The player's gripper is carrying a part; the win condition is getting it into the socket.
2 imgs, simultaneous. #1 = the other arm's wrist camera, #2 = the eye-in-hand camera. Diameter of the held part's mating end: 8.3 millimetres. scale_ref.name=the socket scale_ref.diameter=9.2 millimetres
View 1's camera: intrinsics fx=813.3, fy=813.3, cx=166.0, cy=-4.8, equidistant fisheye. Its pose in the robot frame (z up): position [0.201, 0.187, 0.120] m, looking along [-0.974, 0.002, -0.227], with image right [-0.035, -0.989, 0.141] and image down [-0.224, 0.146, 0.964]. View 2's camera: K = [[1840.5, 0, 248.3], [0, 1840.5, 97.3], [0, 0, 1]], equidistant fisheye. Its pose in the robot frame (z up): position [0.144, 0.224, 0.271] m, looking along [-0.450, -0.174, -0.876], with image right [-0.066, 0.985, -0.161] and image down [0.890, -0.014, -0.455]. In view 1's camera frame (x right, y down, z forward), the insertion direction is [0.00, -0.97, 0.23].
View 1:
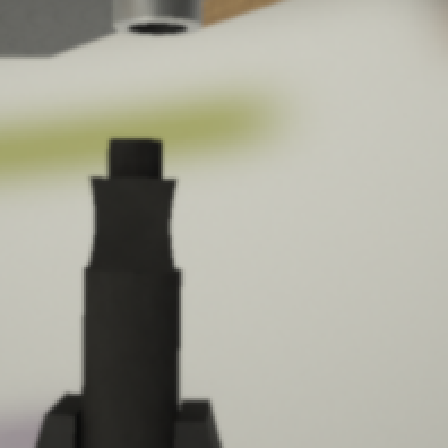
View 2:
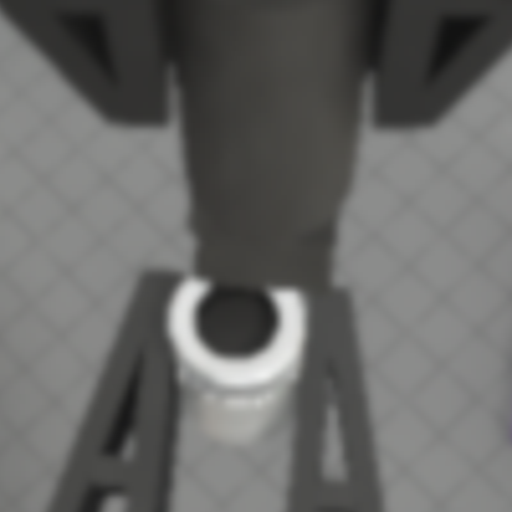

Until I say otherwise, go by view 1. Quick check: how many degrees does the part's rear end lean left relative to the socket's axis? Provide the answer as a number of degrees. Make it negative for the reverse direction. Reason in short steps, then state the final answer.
Tip at (135, 140)
30 mm back along its center line: (131, 336)
If it were straight, that would be at (135, 335)
The difference has a component of 4.2 px left
At about 6.67 px/mm, that's 4.2 / 6.67 = 0.6 mm
Its rear end leans asin(0.6 / 30) = 1° that way, so its tip points right
Answer: 1
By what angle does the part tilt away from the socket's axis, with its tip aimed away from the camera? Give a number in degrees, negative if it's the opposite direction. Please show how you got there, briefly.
If it were straight, the part would be seen about 87° from end-on
It's seen about 85° from end-on
Its rear end leans 87 - 85 = 2° towards the camera, so its tip points away from the camera
Answer: 2
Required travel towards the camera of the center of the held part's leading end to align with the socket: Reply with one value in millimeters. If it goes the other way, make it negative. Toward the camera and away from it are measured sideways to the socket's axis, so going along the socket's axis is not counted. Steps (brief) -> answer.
View 1: tip at (135, 140), socket at (157, 28)
View 2: tip at (269, 240), socket at (236, 319)
Let g be the gap along the axis, d the offset away from view 1's camera, and s the offset to the right in view 1
s ≈ -3.3 mm
In view 1 it looks 16.9 mm out along the axis: 0.98 g + 0.19 d = 16.9
In view 2 it looks 7.1 mm out along the axis: 0.33 g + 0.92 d + 0.2 s = 7.1
Solving: g = 16.8 mm, d = 2.4 mm
Answer: 2.4
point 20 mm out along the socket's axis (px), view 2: (229, 247)
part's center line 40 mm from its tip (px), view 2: (271, 55)
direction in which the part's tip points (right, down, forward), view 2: [0.01, 0.41, 0.91]
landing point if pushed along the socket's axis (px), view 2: (271, 301)
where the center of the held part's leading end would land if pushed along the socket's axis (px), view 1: (136, 31)
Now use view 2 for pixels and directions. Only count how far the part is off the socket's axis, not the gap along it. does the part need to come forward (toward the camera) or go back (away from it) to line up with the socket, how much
forward, 1.7 mm
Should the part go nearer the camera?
Yes
